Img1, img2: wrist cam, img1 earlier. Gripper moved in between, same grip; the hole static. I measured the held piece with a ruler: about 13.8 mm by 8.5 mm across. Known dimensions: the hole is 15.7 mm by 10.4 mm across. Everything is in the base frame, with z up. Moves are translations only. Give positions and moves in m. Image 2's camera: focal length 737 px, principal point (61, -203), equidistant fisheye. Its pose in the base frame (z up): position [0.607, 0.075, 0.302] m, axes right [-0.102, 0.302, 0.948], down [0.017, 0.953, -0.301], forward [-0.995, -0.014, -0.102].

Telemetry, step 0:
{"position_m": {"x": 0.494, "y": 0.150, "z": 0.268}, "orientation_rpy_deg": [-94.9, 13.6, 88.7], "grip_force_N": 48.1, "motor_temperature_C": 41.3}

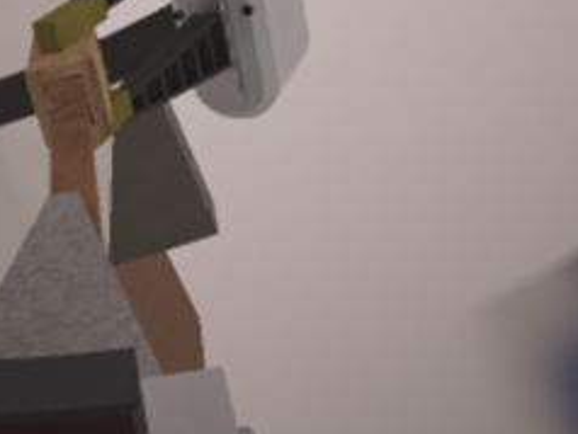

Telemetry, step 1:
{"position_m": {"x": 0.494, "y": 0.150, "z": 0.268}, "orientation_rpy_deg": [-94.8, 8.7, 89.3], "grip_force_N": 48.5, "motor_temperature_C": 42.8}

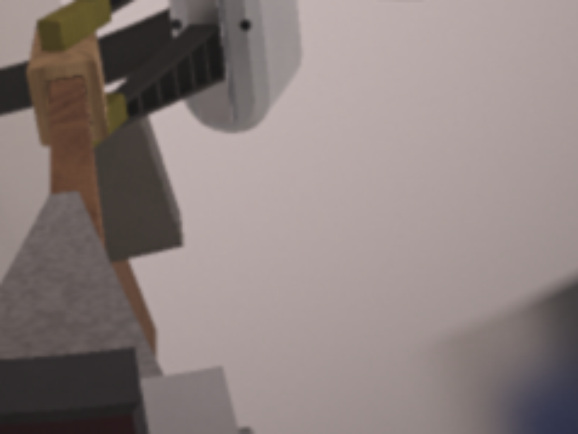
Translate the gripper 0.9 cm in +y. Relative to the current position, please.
{"x": 0.000, "y": 0.009, "z": 0.000}
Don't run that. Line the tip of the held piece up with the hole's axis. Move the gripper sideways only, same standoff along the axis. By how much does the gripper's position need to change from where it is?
{"x": 0.000, "y": 0.003, "z": -0.002}
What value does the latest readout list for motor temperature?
42.8 C
